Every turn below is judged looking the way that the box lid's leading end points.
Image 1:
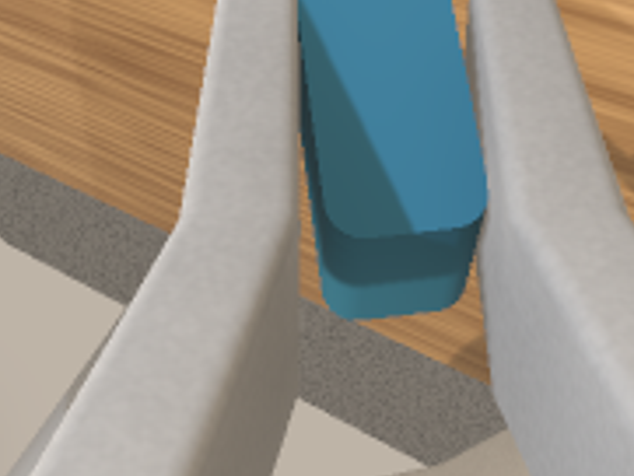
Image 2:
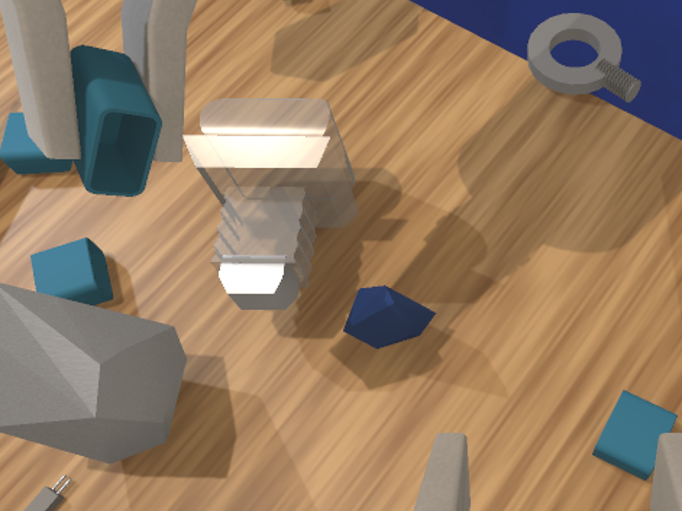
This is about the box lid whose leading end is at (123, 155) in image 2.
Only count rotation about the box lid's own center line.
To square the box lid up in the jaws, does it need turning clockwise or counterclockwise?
clockwise
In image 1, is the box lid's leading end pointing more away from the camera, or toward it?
away
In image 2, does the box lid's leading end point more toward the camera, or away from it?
toward
